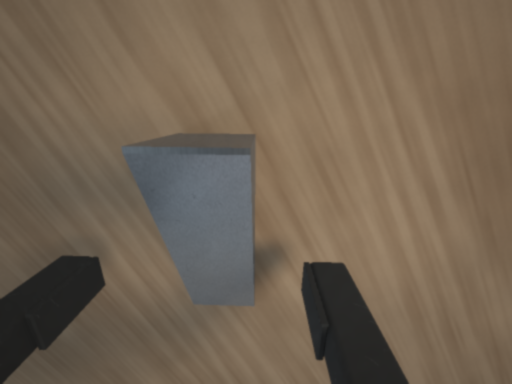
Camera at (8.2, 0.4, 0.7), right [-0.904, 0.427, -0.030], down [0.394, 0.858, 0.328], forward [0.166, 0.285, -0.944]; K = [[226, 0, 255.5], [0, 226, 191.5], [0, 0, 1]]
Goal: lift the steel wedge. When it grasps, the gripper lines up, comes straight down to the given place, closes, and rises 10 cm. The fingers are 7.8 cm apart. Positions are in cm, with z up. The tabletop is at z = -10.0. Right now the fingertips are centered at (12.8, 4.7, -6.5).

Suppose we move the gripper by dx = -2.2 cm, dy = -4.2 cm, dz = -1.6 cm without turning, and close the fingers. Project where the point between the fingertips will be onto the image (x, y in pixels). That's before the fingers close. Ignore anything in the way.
(207, 144)

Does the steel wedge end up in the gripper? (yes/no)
yes

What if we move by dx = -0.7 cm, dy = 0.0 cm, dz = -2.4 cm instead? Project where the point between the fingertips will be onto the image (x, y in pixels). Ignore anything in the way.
(226, 235)
